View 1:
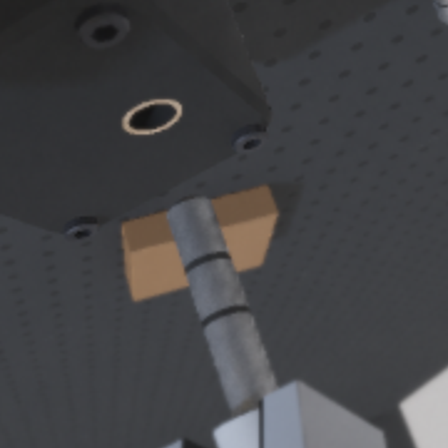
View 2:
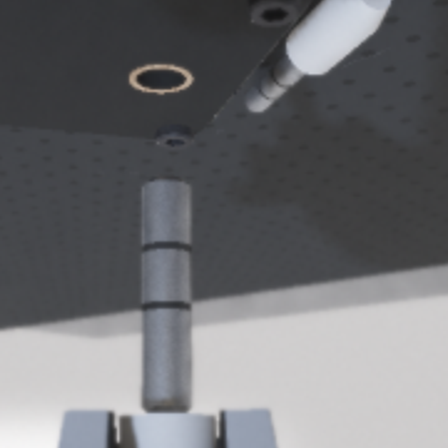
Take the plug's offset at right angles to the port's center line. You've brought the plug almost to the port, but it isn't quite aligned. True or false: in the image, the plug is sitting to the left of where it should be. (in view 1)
False
